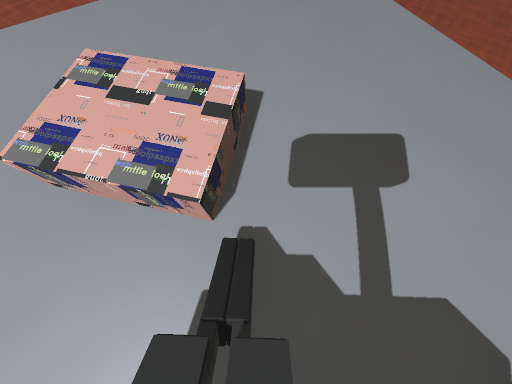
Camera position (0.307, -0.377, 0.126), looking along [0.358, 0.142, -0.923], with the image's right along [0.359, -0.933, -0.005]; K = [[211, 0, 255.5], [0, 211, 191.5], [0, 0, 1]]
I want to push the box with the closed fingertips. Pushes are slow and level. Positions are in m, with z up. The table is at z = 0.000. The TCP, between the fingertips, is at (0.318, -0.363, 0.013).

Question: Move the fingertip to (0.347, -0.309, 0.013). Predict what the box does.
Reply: It slides along with almost no turn.
